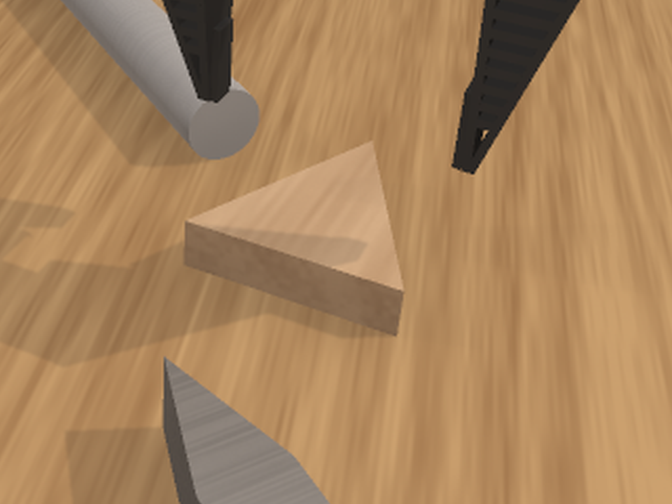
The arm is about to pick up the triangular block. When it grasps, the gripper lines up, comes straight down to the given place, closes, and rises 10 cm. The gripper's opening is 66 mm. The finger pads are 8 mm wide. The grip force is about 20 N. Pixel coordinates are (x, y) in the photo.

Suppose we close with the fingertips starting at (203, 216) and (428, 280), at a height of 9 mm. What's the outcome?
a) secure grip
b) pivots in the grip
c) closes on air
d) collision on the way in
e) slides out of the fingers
a
